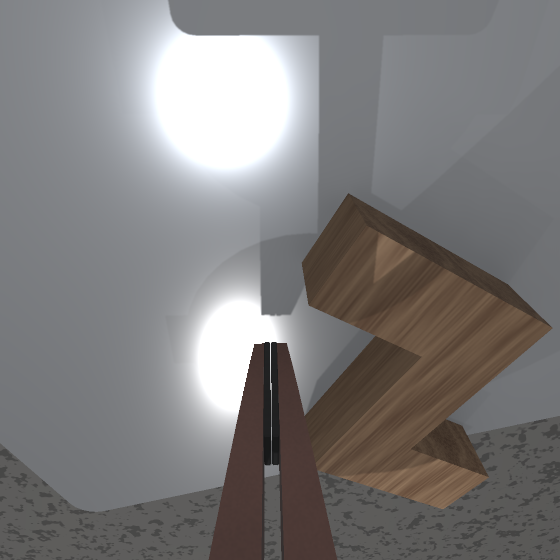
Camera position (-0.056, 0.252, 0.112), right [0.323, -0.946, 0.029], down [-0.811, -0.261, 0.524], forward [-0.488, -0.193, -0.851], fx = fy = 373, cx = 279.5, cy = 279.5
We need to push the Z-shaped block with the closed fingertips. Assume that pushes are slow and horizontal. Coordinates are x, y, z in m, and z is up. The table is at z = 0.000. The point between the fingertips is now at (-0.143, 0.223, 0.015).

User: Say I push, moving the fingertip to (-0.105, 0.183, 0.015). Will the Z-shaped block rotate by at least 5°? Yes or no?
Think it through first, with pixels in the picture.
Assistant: The push goes from (270, 356) to (424, 299).
In the picture, it goes mostly right.
The center of mass is at (404, 380). Projected to the push's height, it's at (406, 385).
The push's line passes above the center of mass.
Pushing right, above the center of mass, turns it clockwise.
Answer: Yes
